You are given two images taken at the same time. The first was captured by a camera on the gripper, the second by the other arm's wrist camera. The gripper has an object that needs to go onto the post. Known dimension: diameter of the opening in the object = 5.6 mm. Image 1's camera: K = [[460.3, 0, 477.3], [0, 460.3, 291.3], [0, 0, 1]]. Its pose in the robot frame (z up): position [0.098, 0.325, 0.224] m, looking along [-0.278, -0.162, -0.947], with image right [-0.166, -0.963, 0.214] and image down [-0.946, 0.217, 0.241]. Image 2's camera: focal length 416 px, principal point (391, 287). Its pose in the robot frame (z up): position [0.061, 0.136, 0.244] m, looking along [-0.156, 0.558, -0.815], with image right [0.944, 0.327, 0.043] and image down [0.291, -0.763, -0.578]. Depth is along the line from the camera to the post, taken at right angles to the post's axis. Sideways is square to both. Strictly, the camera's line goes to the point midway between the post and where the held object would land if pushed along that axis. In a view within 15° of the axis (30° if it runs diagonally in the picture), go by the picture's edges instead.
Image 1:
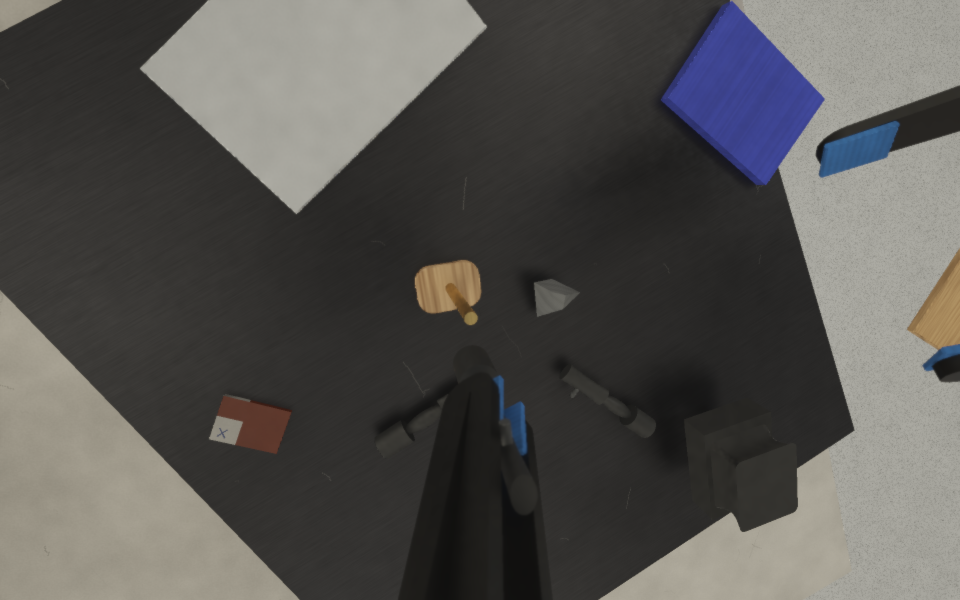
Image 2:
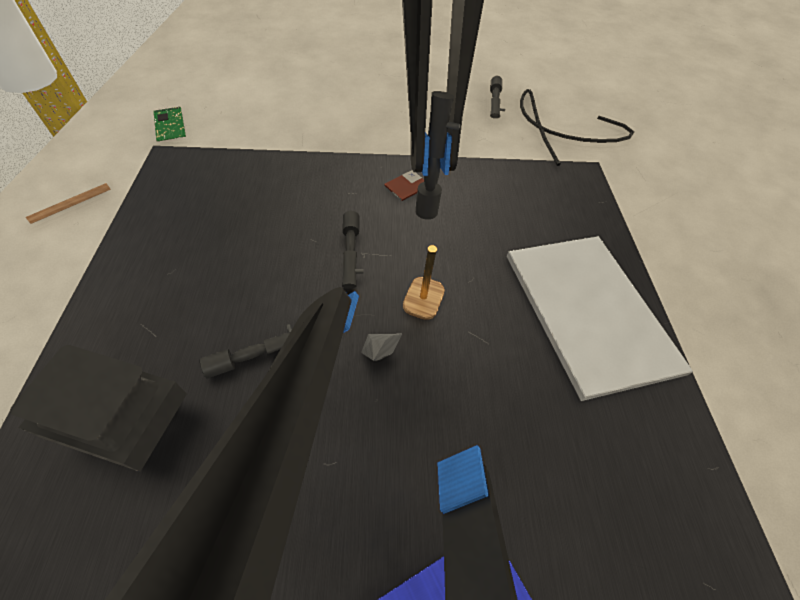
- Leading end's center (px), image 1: (471, 362)
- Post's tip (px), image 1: (471, 318)
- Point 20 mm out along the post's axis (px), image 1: (482, 335)
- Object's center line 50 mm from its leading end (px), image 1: (504, 445)
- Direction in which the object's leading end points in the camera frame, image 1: [-0.18, -0.27, 0.95]
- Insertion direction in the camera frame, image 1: [-0.21, -0.24, 0.95]
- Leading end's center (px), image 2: (426, 212)
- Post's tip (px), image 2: (432, 248)
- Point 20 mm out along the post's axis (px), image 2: (436, 225)
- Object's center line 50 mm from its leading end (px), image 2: (437, 131)
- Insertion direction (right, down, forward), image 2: [-0.04, 0.58, 0.82]
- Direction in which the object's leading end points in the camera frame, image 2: [-0.04, 0.61, 0.79]
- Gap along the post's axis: 22.0 mm
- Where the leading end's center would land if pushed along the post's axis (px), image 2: (422, 238)
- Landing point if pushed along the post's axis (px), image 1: (460, 340)
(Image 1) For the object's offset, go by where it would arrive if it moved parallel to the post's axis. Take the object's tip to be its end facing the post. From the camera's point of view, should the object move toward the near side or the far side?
Toward the near side.
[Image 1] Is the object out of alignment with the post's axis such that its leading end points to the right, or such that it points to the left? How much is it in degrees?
Right, 3 degrees
